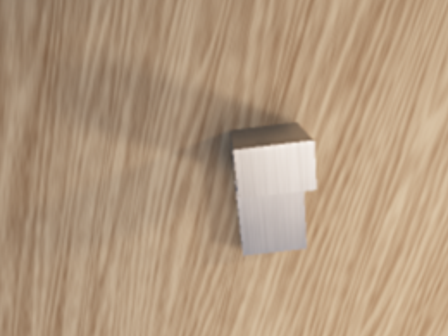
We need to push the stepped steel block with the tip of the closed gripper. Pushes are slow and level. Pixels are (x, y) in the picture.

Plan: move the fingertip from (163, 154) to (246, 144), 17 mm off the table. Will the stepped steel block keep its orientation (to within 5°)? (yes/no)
no
